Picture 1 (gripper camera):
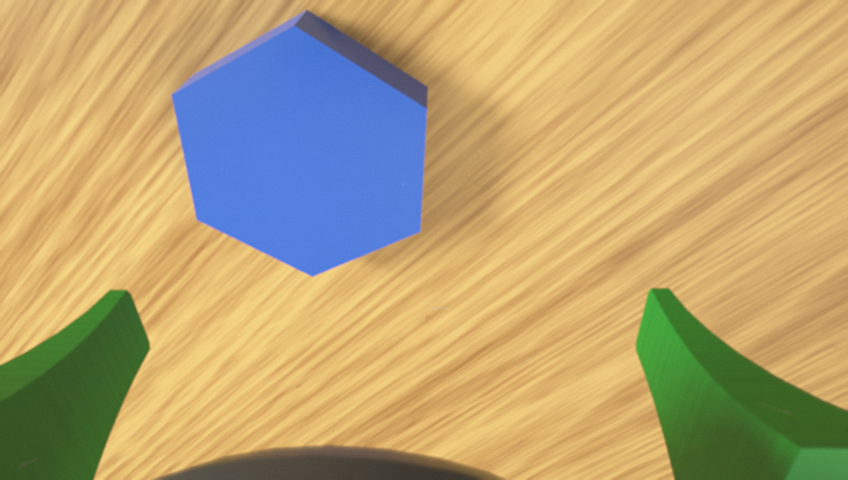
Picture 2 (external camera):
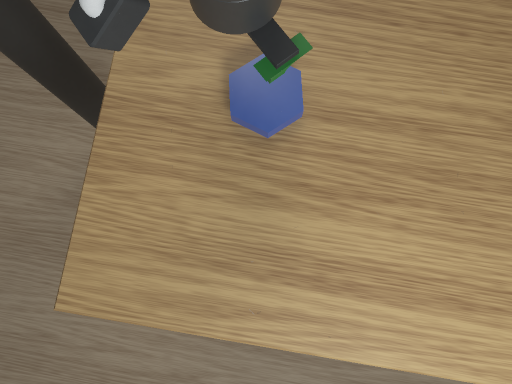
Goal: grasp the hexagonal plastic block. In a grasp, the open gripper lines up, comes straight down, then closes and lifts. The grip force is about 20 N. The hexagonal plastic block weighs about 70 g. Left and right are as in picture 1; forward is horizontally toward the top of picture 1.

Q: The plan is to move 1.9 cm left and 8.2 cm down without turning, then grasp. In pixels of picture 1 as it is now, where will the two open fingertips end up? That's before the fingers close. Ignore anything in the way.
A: (192, 137) and (499, 134)

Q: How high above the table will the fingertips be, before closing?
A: 0.8 cm

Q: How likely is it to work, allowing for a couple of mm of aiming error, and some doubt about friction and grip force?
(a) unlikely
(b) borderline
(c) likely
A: b

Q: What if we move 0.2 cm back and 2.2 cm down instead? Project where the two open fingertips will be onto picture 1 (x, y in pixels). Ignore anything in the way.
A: (185, 261) and (610, 259)

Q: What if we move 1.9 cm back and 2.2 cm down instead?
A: (200, 316) and (597, 315)
